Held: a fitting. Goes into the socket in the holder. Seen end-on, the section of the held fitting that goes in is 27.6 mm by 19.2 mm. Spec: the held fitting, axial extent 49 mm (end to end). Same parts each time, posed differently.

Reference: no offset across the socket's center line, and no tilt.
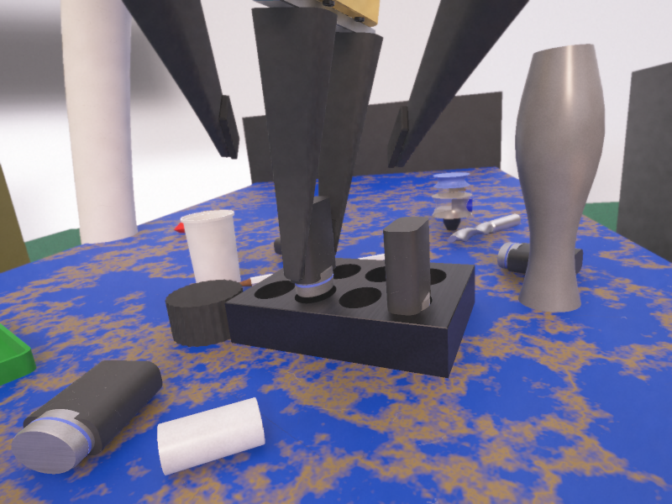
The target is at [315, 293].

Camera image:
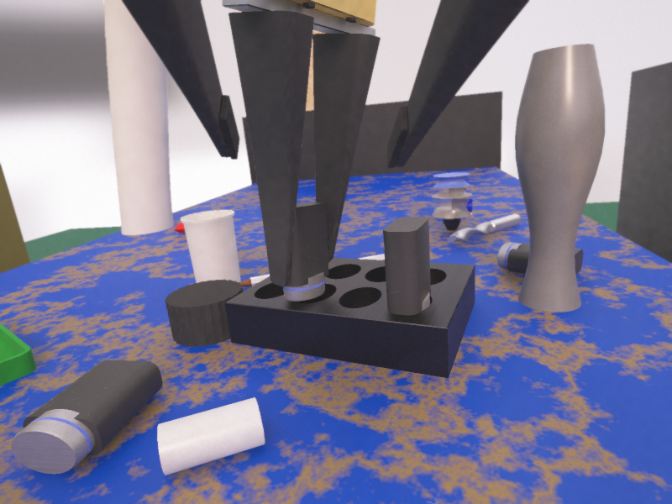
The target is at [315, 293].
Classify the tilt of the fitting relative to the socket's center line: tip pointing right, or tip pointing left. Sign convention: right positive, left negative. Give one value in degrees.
-3
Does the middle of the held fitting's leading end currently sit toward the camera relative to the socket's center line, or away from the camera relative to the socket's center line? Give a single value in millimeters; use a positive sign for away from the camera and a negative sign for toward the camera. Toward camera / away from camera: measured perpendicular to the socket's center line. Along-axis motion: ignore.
-3.9
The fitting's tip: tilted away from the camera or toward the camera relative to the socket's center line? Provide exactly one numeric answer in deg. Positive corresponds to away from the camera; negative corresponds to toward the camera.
-5
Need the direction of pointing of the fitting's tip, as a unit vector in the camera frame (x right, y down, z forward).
[0.04, 0.98, 0.18]

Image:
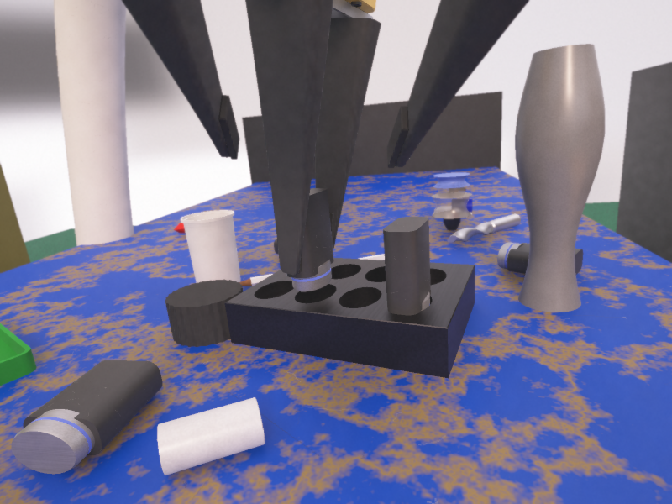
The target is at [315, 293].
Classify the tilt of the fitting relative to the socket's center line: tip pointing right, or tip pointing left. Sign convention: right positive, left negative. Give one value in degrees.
0
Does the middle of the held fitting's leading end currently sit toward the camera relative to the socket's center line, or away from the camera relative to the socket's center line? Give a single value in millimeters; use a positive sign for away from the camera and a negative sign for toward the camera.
-5.2
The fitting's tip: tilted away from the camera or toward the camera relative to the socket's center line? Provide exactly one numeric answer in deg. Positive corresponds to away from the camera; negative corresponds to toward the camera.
0
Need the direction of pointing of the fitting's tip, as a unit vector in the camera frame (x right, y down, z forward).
[0.09, 0.96, 0.27]

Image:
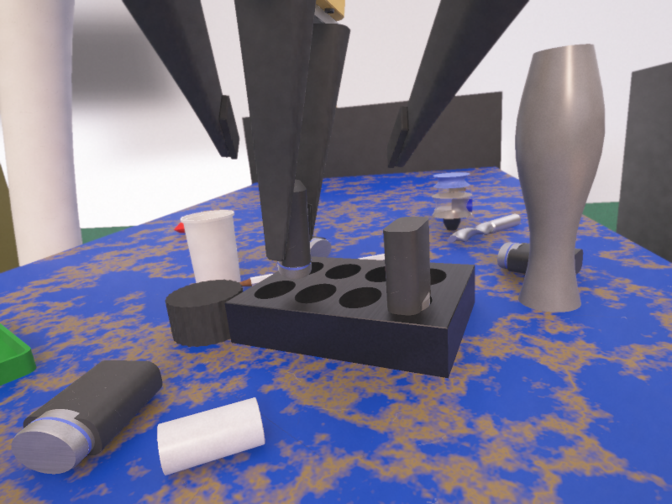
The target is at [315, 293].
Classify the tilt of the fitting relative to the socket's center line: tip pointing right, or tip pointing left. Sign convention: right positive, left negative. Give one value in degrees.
-2
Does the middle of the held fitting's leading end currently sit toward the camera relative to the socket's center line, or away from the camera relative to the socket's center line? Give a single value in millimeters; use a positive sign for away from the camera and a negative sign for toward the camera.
11.1
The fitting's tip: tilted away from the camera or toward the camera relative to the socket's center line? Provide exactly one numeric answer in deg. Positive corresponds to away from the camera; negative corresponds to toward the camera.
6
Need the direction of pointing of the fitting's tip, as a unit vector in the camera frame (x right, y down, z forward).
[0.04, 0.93, 0.36]

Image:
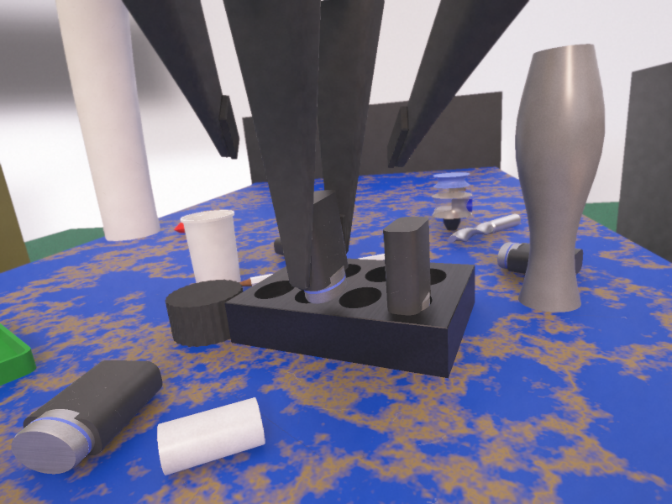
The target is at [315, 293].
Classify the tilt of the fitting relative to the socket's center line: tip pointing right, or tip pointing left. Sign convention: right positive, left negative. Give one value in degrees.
5
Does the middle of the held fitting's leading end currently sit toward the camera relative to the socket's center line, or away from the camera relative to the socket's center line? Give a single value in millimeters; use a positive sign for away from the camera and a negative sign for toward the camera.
-18.8
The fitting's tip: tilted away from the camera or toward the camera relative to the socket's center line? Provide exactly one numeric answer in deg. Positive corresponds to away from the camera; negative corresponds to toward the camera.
4
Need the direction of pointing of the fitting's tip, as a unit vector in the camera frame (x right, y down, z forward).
[0.17, 0.93, 0.34]

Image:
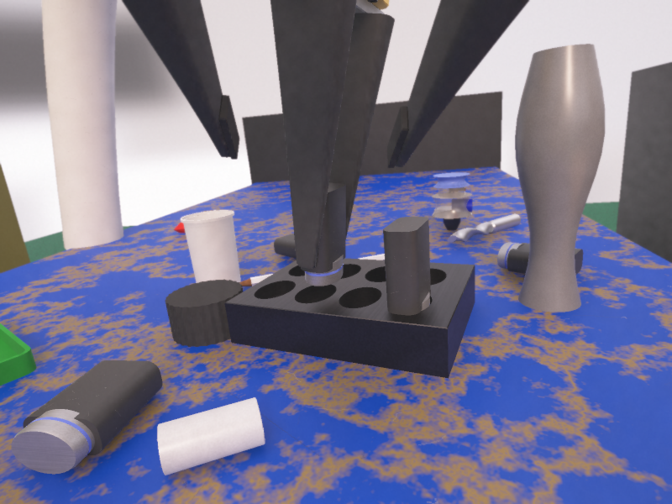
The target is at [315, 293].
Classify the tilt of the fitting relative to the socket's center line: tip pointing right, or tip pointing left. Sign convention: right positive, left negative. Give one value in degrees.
-5
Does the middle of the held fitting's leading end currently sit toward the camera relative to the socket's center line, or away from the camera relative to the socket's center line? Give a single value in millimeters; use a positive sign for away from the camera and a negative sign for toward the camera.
-3.7
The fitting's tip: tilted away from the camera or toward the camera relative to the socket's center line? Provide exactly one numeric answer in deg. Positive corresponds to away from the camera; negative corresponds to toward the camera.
3
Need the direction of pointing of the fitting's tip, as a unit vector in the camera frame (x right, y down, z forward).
[0.00, 0.95, 0.31]

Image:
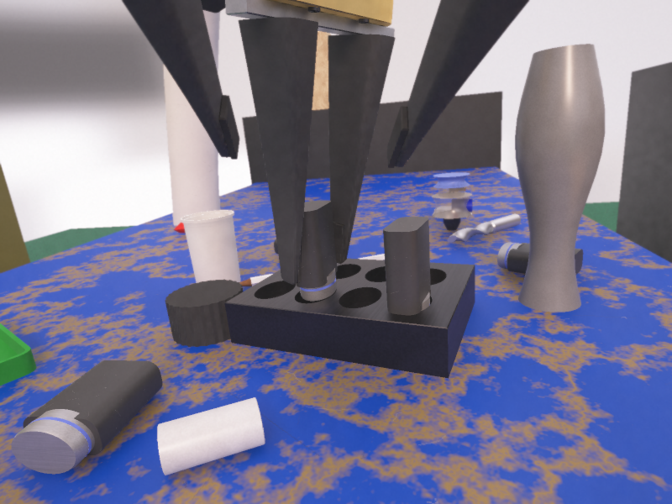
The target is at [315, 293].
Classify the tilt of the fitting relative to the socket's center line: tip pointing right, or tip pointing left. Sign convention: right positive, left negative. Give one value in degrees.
0
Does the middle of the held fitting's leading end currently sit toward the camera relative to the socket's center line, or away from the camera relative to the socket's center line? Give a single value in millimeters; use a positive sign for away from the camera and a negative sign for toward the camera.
0.8
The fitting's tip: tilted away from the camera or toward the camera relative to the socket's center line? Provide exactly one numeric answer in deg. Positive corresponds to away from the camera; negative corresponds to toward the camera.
0
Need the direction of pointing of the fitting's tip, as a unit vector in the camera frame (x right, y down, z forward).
[0.09, 0.96, 0.27]

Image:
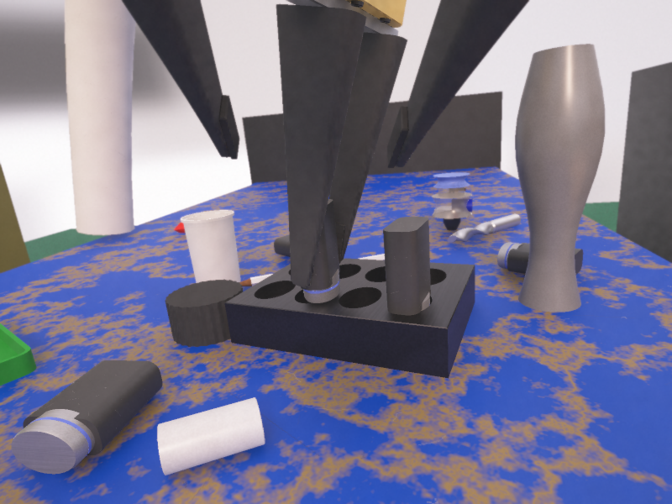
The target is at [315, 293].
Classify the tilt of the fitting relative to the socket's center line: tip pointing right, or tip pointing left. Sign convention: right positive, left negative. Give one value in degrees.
1
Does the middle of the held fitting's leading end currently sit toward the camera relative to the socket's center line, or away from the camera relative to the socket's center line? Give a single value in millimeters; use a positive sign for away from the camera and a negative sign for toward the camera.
-5.8
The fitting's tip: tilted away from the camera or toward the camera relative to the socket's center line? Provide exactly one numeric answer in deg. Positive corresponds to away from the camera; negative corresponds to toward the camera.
1
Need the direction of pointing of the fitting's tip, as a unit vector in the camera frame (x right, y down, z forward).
[0.09, 0.96, 0.28]
